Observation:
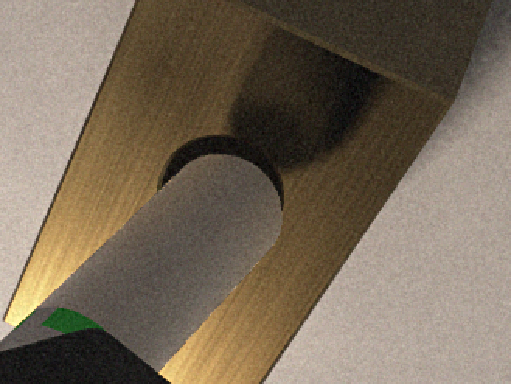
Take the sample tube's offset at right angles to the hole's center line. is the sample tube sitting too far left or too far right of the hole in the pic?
too far right
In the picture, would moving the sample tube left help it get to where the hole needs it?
Yes
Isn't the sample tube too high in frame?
Yes
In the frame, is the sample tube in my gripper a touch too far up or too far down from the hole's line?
up
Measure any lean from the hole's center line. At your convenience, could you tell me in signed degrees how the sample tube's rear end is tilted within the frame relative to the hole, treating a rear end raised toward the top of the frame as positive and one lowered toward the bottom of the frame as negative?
-8°
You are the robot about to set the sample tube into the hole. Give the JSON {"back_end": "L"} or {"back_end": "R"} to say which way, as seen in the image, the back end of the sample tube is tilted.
{"back_end": "L"}
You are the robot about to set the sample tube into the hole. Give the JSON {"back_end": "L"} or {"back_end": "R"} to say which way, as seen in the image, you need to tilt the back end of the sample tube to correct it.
{"back_end": "R"}
